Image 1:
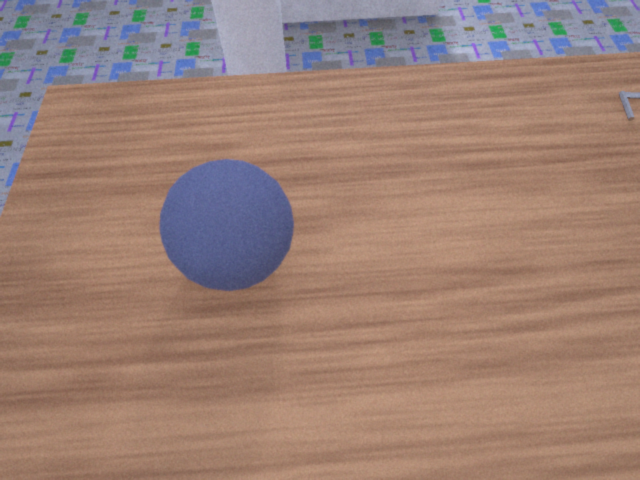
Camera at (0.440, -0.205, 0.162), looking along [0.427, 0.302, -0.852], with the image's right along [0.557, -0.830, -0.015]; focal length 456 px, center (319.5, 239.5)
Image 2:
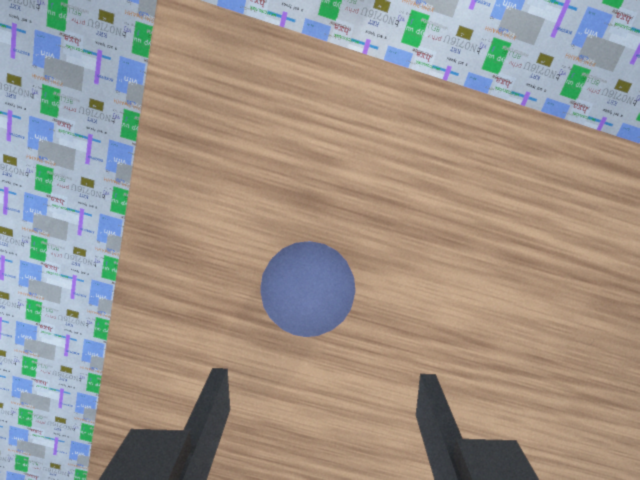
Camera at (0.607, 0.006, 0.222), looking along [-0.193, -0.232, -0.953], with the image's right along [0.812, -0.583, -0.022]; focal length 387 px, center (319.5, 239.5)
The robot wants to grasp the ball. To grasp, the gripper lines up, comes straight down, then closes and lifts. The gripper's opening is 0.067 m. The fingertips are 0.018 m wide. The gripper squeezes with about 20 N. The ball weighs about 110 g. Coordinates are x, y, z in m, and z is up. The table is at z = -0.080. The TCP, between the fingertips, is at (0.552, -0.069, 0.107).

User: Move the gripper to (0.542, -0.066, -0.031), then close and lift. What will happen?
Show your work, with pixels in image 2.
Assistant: Open fingertips: (264, 261) and (359, 263)
Their height above the table: 0.049 m
Way in: clear.
The fingers overlap it by 0.018 m from their tips.
They meet a corner or a slope.
That's too steep for friction to hold.
Answer: It slips out of the fingers as they lift.
